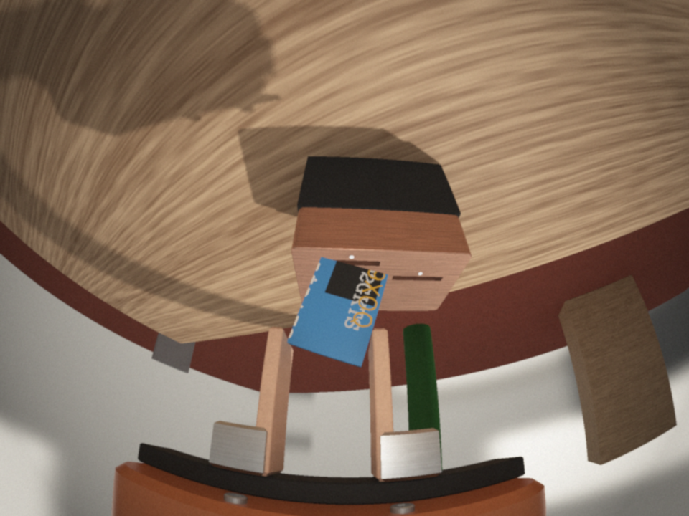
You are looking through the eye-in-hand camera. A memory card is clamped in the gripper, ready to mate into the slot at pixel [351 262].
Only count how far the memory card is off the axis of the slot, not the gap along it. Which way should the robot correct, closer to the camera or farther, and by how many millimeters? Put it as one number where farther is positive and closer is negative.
+19 mm

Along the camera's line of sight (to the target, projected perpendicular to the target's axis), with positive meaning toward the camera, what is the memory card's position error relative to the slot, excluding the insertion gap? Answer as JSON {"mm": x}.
{"mm": 19}

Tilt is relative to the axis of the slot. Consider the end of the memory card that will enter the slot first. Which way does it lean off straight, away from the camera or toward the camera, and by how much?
Toward the camera, 7.9°

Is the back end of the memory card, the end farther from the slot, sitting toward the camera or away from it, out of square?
Away from it

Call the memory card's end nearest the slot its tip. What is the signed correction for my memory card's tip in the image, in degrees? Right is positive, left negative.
-17.1°

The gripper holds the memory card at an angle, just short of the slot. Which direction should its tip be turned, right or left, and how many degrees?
Left, 17.1 degrees

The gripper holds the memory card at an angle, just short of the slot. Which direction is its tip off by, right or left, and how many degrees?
Right, 17.1 degrees

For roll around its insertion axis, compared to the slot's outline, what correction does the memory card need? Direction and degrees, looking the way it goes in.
Clockwise 2.5°

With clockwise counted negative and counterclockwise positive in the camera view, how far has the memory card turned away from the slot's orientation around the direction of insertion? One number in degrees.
+2.5°

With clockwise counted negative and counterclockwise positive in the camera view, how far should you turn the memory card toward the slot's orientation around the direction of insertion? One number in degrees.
-2.5°

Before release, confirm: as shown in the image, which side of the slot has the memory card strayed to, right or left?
Right

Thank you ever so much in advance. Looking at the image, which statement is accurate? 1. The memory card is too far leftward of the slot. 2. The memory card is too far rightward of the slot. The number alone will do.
2
